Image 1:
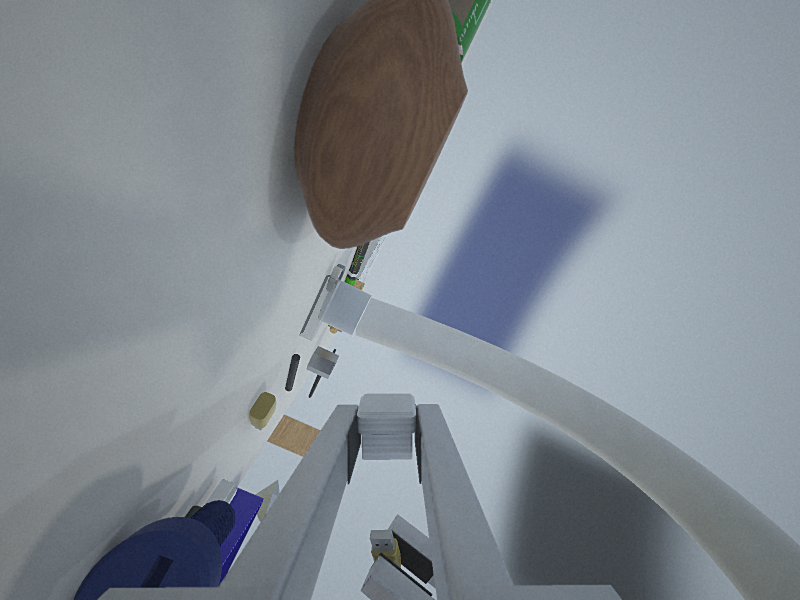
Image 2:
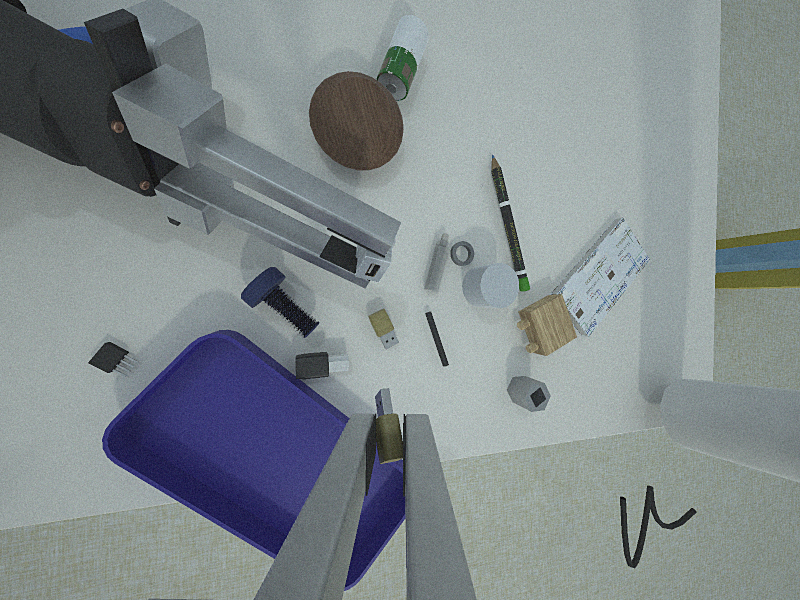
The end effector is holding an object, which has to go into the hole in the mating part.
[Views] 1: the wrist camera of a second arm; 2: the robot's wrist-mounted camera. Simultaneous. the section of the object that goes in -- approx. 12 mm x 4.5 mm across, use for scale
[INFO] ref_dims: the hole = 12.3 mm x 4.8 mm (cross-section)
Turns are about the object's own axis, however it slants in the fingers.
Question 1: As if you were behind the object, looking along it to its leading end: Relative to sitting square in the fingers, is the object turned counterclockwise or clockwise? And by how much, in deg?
17° clockwise

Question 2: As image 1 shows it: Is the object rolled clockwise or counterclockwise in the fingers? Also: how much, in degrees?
17° counterclockwise

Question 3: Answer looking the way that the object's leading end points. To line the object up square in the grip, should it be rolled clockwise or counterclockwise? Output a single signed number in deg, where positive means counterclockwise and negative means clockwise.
17
